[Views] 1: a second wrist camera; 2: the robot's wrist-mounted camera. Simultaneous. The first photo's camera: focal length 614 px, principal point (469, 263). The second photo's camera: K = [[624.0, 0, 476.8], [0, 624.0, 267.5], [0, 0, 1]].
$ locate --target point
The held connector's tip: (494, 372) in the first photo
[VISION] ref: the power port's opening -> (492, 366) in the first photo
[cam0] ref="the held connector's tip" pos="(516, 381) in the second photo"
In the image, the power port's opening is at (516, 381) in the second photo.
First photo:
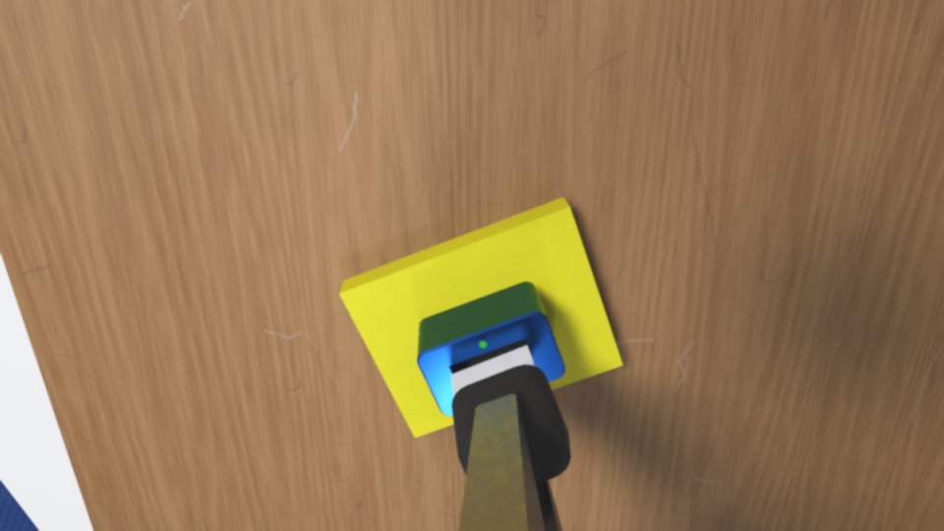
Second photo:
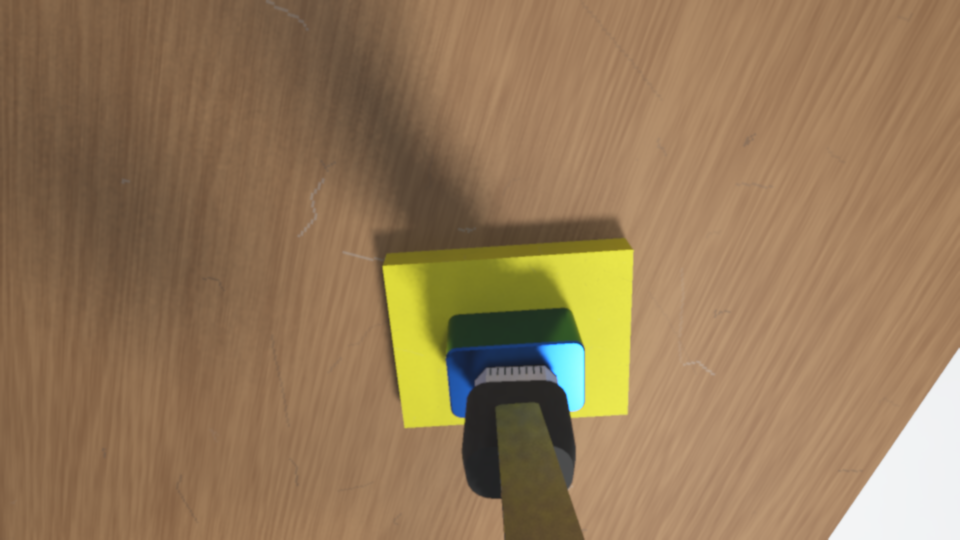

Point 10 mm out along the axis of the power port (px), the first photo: (496, 388)
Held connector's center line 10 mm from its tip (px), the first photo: (500, 395)
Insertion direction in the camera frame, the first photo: [-0.05, -0.39, 0.92]
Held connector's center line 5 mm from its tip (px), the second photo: (516, 392)
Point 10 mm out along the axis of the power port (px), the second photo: (518, 403)
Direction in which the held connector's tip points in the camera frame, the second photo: [0.04, -0.37, 0.93]
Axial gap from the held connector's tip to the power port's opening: 2 mm
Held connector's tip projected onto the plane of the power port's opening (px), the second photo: (515, 378)
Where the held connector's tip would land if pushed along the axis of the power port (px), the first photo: (494, 369)

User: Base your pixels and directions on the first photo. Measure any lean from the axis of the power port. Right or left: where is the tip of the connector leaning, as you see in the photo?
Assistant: left

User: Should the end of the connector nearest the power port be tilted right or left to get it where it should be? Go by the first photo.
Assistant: right

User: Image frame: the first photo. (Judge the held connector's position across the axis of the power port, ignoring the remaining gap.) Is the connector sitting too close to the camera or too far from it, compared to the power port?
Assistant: Too far

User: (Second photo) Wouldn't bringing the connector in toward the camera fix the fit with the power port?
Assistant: No
